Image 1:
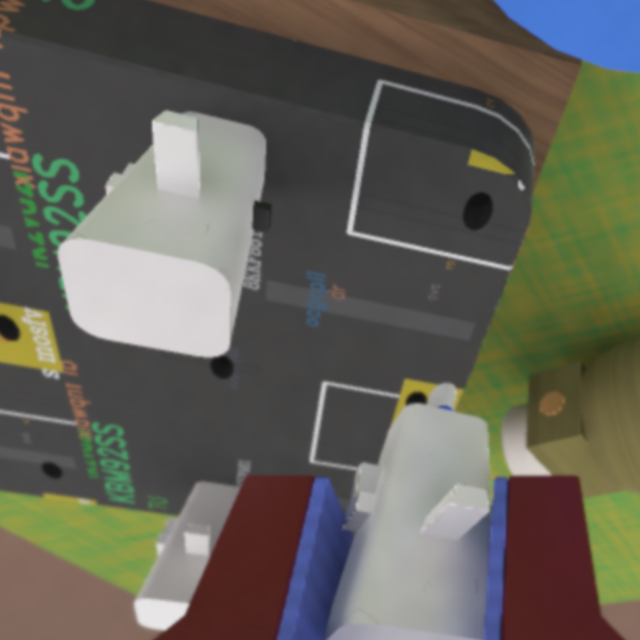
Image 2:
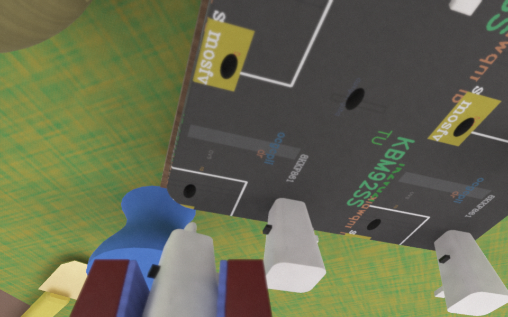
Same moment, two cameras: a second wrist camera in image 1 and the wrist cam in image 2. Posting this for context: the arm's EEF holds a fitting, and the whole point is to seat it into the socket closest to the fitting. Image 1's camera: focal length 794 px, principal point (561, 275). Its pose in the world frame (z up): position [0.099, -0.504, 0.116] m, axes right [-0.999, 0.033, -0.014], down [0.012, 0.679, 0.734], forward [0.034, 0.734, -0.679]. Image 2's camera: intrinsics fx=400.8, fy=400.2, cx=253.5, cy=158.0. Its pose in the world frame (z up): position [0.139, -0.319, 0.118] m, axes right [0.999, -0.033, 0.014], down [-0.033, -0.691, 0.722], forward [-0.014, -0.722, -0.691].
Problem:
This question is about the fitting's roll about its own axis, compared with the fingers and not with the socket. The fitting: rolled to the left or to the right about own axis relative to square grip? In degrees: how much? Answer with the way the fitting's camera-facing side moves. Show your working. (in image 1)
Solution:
Across its leading end, its midline runs from (431, 391) to (453, 396)
Square in the fingers, that would run from (430, 393) to (454, 394)
So it's rolled about 25° to the right
Answer: Right, 25°

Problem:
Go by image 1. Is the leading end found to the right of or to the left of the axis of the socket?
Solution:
Left

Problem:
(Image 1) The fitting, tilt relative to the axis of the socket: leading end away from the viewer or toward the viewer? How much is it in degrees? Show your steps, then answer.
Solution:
If it were straight, the fitting would be seen about 56° from end-on
It's seen about 61° from end-on
Its rear end leans 61 - 56 = 5° away from the viewer, so its leading end points toward the viewer
Answer: Toward, 5°

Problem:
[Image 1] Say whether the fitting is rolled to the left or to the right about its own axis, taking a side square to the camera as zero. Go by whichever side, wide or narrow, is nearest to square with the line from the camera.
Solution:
Right

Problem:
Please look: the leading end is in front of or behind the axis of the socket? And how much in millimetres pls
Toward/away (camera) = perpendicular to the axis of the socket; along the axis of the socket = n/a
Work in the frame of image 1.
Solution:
Behind, 12.6 mm

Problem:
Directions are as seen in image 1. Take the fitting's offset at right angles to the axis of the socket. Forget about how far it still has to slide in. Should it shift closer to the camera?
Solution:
Yes

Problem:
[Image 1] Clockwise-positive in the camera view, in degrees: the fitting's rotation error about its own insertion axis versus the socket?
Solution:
8°

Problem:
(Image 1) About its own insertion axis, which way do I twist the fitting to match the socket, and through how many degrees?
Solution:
Counterclockwise, through 8 degrees.
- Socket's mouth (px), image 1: (477, 211)
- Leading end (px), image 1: (442, 394)
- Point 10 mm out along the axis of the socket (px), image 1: (471, 261)
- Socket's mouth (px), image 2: (189, 191)
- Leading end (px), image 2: (189, 229)
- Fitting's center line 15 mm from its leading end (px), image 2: (184, 276)
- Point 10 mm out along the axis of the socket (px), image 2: (186, 215)
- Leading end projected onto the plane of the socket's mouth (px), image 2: (197, 167)
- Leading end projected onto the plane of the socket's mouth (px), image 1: (459, 268)
